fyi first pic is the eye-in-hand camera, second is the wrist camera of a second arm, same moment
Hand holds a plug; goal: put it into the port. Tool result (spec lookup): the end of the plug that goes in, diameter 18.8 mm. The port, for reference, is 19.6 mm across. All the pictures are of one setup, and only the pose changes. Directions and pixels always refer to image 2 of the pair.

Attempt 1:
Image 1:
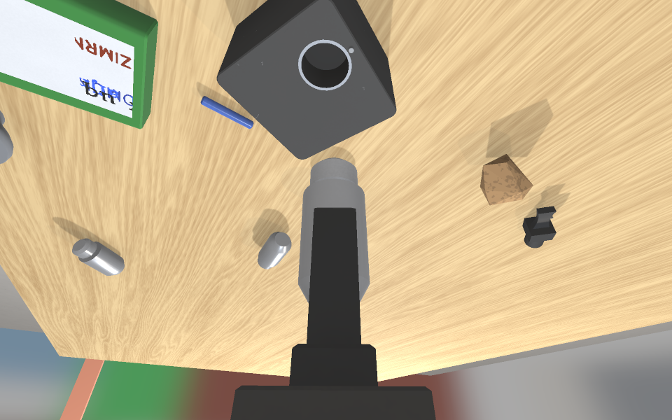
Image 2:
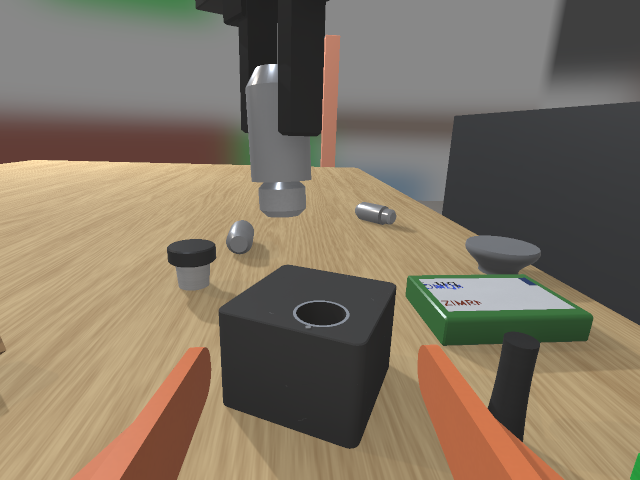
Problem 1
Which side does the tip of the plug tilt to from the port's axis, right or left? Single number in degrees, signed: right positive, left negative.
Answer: 3
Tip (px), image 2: (283, 215)

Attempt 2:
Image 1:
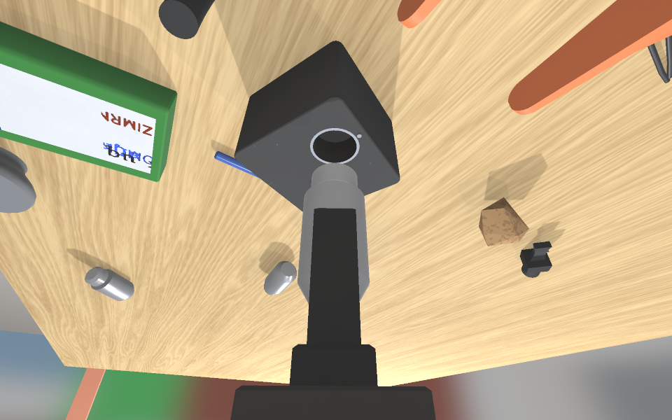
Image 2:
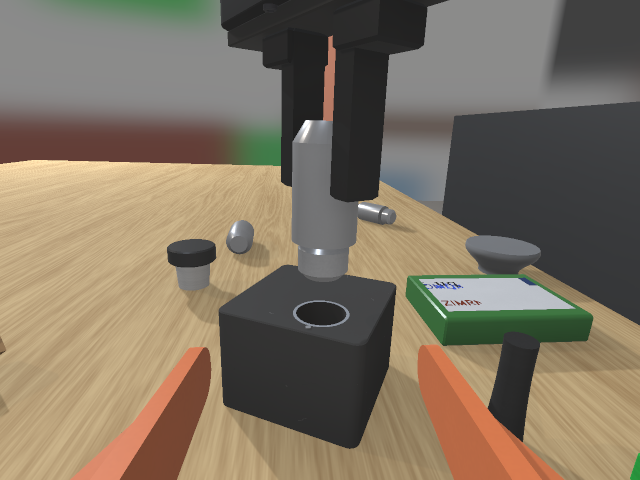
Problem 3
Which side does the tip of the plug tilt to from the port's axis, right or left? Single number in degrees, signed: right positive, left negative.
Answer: 0
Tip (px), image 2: (322, 275)

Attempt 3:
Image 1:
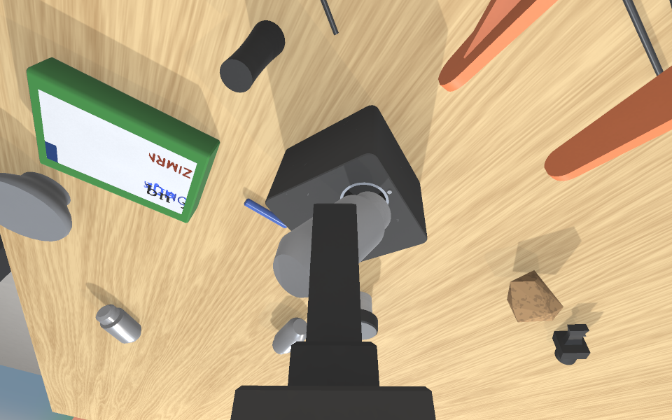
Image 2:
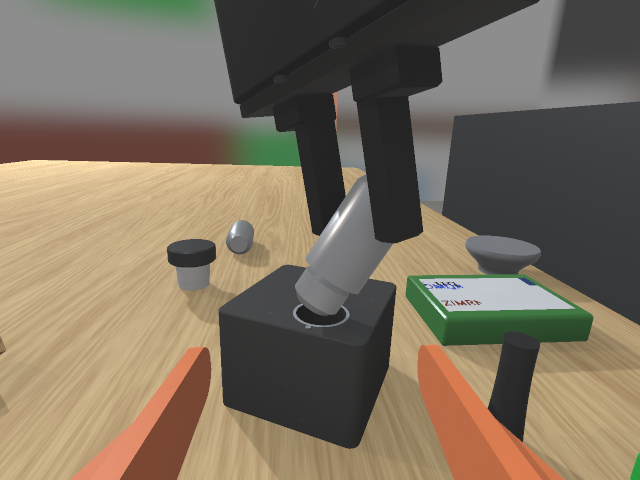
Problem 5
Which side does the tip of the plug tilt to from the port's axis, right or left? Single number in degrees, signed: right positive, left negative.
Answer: -31
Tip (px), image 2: (312, 304)

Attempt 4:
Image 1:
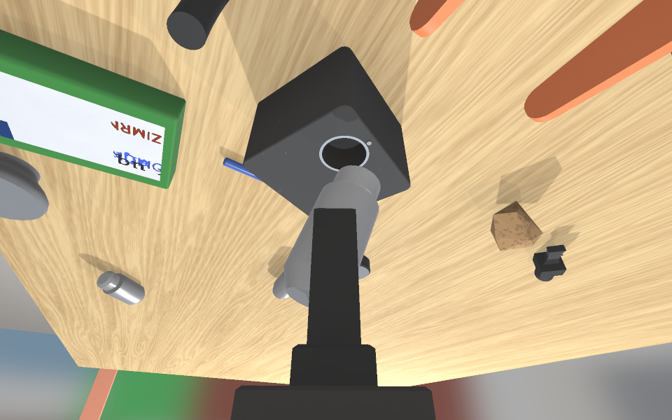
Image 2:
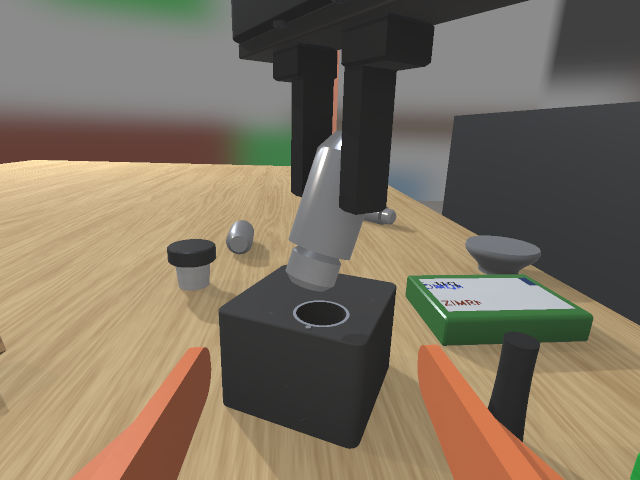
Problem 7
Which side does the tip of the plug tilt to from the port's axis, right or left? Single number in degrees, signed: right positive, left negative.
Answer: -16
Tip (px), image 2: (307, 284)

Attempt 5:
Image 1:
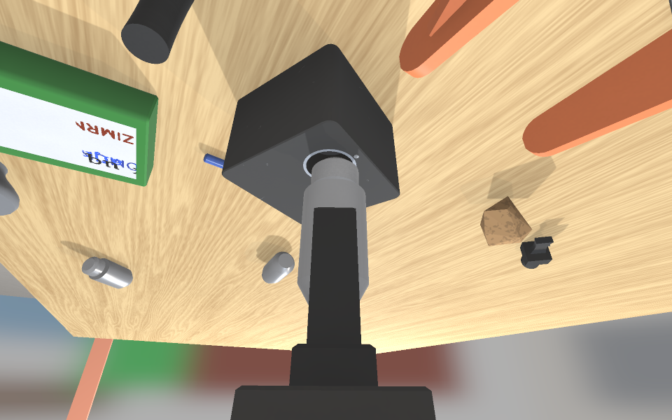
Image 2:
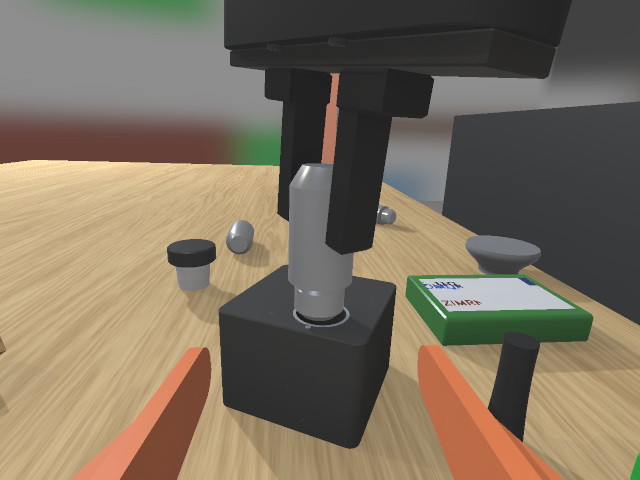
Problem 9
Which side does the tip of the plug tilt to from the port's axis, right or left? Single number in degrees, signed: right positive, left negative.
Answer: 0
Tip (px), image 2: (318, 312)
